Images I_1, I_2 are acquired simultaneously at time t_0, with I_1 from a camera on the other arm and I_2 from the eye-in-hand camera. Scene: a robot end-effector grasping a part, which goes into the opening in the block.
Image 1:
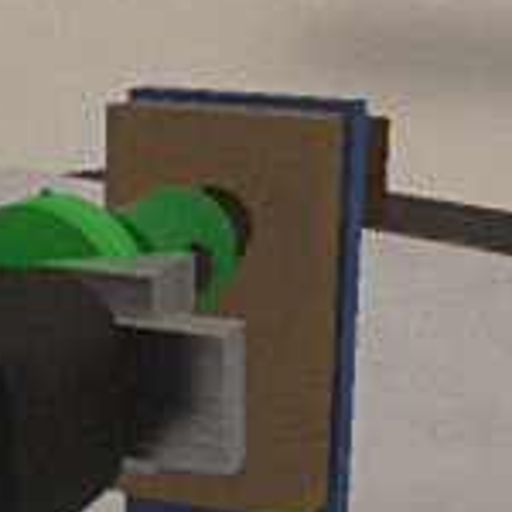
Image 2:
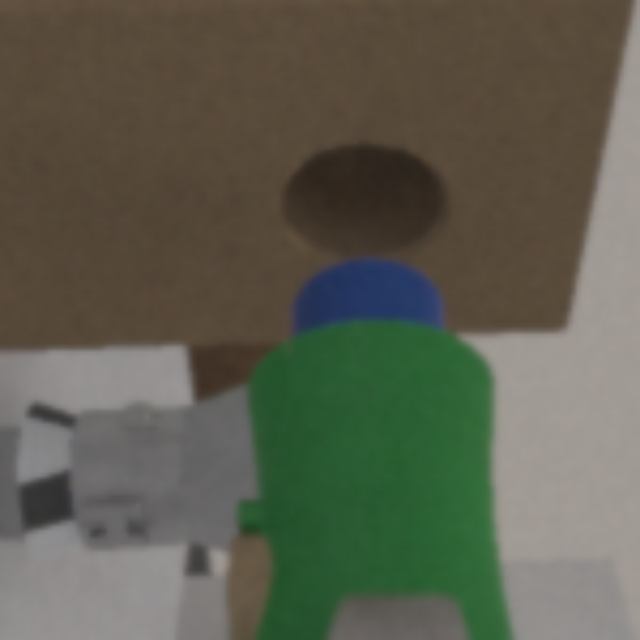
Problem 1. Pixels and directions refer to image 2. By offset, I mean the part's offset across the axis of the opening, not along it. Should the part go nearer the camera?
Yes
